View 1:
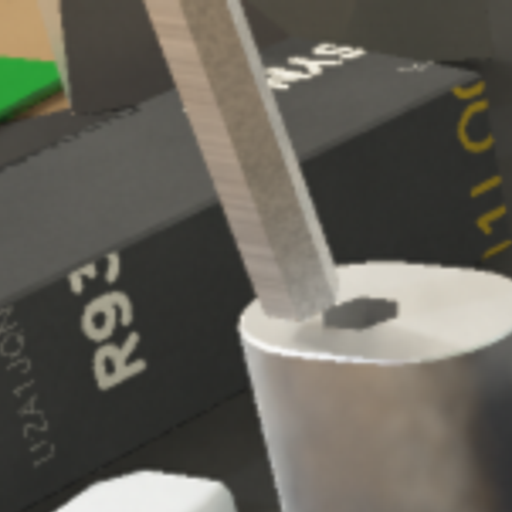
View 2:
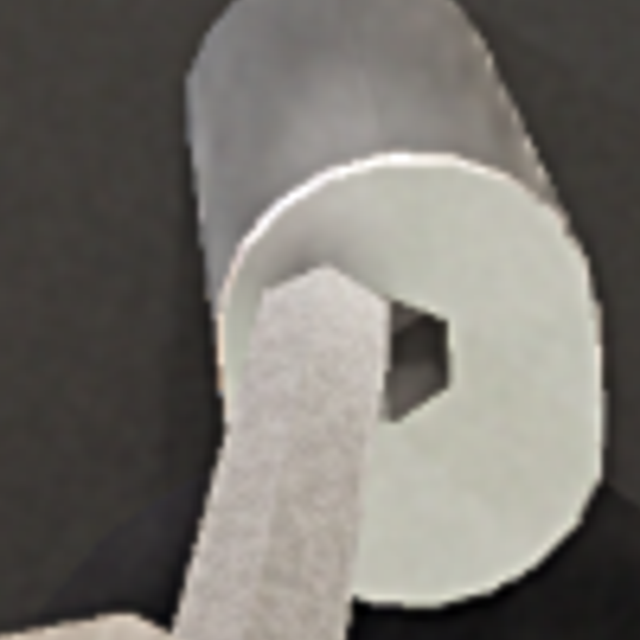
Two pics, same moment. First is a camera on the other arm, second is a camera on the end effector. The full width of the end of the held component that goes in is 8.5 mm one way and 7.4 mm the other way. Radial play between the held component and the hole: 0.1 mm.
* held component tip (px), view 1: (303, 302)
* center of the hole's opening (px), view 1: (360, 313)
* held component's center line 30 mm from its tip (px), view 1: (204, 34)
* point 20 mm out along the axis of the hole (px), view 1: (320, 123)
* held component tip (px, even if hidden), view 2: (325, 326)
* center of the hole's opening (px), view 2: (387, 359)
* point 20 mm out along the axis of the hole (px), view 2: (434, 534)
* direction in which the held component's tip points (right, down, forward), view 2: [0.19, -0.28, 0.94]
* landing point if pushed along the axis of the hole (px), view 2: (321, 308)
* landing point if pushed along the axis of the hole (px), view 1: (308, 324)
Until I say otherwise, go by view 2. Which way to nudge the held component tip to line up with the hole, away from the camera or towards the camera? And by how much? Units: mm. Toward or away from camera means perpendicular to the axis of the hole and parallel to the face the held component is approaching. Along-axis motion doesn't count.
away, 4.3 mm
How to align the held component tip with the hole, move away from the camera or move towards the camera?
away
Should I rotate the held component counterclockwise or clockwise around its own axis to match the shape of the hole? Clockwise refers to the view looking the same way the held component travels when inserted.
counterclockwise
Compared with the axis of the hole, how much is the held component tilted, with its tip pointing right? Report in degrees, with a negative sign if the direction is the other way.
11
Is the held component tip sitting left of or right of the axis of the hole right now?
left
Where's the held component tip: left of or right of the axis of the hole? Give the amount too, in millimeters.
left, 3.1 mm
